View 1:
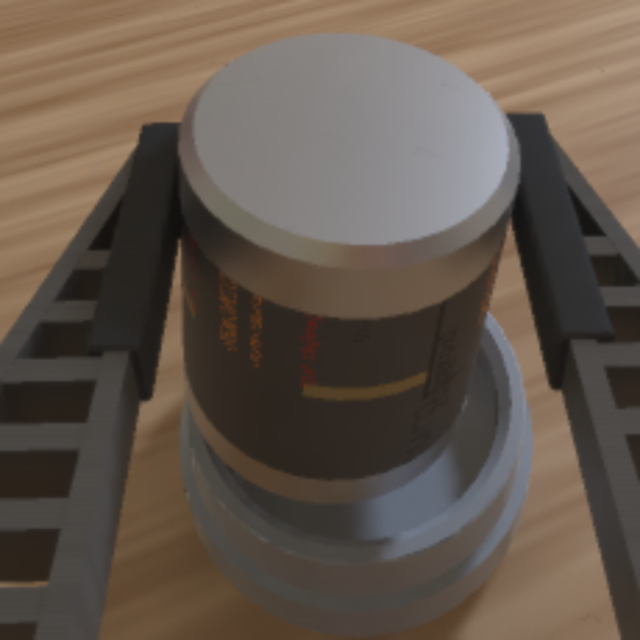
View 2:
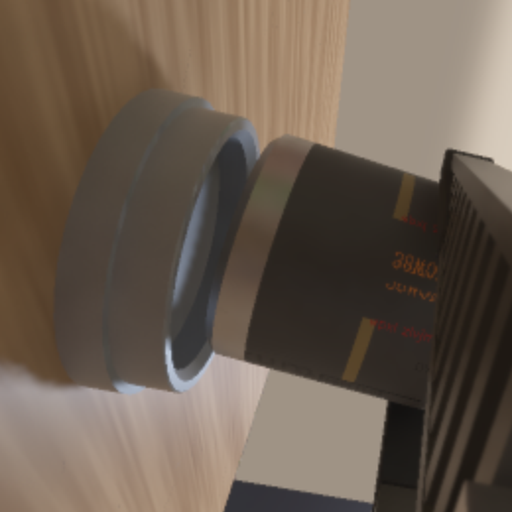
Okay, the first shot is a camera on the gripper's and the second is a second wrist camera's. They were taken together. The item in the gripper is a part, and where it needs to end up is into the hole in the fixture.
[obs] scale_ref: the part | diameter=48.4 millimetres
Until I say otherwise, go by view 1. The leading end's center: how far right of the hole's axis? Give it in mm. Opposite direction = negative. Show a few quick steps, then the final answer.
Leading end at [325, 368], hole at [354, 383]
Gap along the axis ≈ 4.9 mm
Pushed straight in, it lands at [326, 385]
Its miss has a component of 27.6 px left
Scale that way ≈ 5.68 px/mm
Offset = 27.6 / 5.68 = 4.9 mm
So: -4.9
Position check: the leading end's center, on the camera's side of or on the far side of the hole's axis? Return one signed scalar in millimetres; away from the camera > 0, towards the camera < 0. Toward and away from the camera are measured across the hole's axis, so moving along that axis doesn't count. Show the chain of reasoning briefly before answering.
View 1: leading end at [325, 368], hole at [354, 383]
View 2: leading end at [245, 239], hole at [220, 254]
Let g be the gap along the axis, d the offset away from view 1's camera, and s the offset to the right in view 1
s ≈ -4.8 mm
In view 1 it looks 2.5 mm out along the axis: 0.56 g + 0.83 d + 0.02 s = 2.5
In view 2 it looks 4.2 mm out along the axis: 0.97 g + 0.2 d + 0.12 s = 4.2
Solving: g = 5.0 mm, d = -0.2 mm
So: -0.2
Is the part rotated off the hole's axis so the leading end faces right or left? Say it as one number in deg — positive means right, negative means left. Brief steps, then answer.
Leading end at [325, 368]
50 mm back along its center line: [348, 150]
If it were straight, that would be at [314, 151]
The difference has a component of 33.8 px right
At about 6.93 px/mm, that's 33.8 / 6.93 = 4.9 mm
Its rear end leans asin(4.9 / 50) = 6° that way, so its leading end points left
So: -6
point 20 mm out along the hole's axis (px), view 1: [352, 308]
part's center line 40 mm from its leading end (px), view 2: [424, 292]
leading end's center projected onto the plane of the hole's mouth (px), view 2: [222, 235]
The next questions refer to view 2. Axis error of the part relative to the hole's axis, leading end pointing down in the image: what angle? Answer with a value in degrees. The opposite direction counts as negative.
-5
